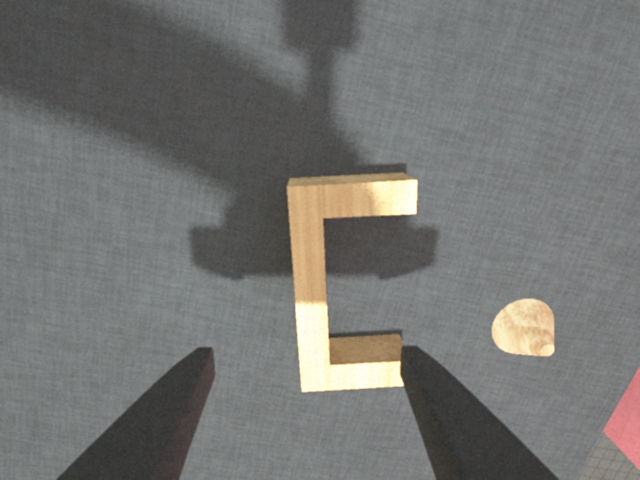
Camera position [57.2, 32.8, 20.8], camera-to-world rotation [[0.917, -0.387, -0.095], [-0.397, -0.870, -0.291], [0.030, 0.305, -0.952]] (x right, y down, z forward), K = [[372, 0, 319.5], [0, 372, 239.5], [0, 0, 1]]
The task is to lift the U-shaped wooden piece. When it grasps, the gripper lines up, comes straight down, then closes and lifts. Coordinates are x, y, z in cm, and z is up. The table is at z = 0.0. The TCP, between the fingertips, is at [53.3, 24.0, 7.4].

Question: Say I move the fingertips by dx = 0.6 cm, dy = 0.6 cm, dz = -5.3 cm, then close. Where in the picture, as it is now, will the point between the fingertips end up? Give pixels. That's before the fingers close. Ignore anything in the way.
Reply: [314, 289]

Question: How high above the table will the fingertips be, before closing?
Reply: 2.1 cm

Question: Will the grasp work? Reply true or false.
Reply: true

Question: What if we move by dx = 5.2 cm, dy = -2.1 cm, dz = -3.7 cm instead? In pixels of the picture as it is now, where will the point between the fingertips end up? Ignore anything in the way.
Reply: [416, 311]

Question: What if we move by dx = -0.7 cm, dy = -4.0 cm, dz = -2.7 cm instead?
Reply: [326, 393]

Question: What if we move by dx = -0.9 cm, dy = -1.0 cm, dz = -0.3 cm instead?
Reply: [298, 382]

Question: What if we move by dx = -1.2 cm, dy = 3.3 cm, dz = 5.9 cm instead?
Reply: [208, 420]

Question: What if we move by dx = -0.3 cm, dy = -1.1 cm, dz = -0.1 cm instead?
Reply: [312, 380]

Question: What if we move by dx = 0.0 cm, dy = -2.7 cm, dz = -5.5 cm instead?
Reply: [327, 339]

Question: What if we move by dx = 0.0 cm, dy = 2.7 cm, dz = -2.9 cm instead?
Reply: [285, 278]
